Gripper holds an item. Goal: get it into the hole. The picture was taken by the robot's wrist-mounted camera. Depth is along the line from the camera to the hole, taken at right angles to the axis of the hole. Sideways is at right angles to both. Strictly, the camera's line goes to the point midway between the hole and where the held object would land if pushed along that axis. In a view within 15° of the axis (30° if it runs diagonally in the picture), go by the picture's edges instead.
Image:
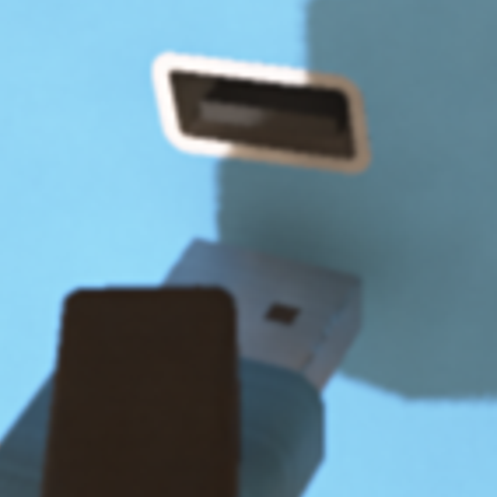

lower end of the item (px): [278, 281]
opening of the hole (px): [261, 113]
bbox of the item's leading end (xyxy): [193, 233, 364, 328]
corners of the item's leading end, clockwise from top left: [193, 233], [364, 273], [364, 328], [196, 287]
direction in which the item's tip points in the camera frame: [0.36, -0.63, 0.69]
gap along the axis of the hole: 2.2 mm
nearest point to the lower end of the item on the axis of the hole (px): [246, 132]
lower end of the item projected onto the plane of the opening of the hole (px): [292, 261]
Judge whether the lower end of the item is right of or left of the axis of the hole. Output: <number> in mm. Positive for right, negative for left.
7.4
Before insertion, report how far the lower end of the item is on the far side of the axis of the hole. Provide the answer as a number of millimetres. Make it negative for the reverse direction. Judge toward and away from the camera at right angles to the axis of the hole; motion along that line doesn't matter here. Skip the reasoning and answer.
8.6
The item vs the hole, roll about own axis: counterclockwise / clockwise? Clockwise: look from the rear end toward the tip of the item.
clockwise
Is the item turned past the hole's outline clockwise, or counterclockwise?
clockwise
